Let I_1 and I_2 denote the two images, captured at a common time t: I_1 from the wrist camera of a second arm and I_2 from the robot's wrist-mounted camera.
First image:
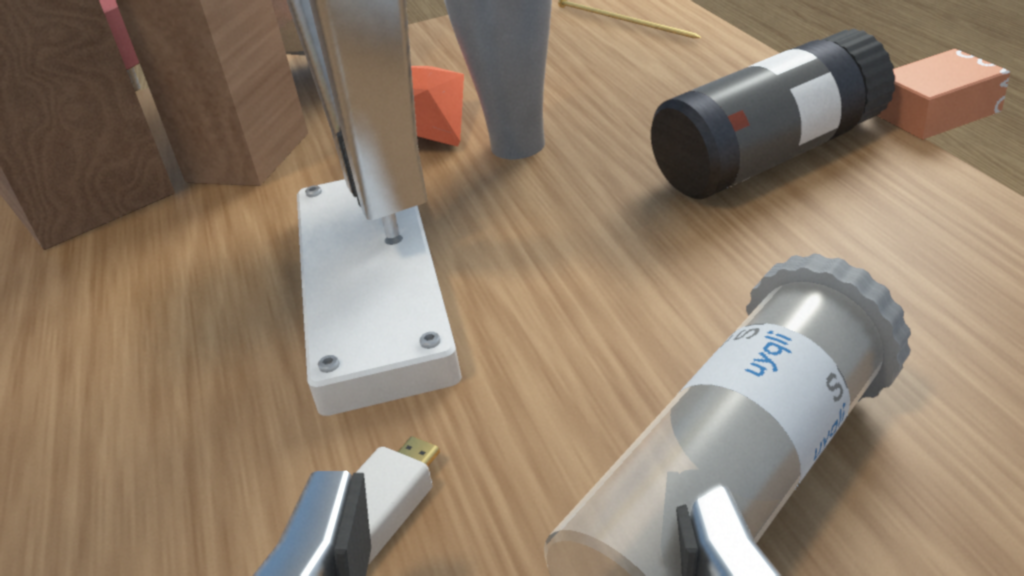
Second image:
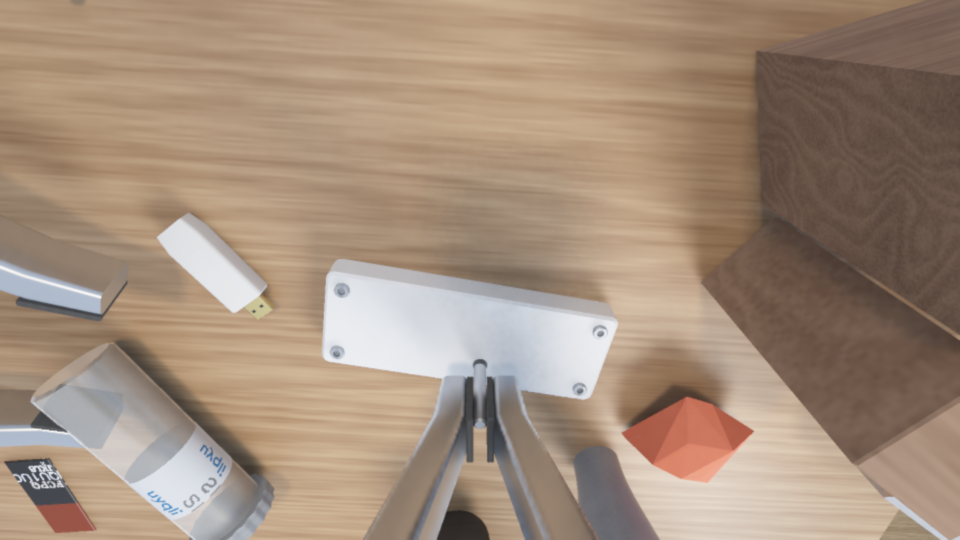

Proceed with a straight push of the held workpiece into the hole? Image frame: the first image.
Yes. It's lined up and straight, so guide it straight in.
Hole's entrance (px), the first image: (393, 239)
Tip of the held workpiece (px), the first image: (392, 235)
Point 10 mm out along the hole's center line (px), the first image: (386, 209)
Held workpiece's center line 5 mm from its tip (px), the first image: (389, 220)
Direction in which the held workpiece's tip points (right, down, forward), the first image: [0.11, 0.80, 0.59]
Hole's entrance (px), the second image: (480, 365)
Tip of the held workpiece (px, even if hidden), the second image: (479, 367)
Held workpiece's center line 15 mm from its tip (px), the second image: (479, 397)
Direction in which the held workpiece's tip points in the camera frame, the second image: [0.00, -0.46, 0.89]
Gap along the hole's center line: 1.3 mm
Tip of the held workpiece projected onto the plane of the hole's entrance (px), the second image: (479, 365)
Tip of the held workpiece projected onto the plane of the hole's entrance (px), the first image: (393, 239)
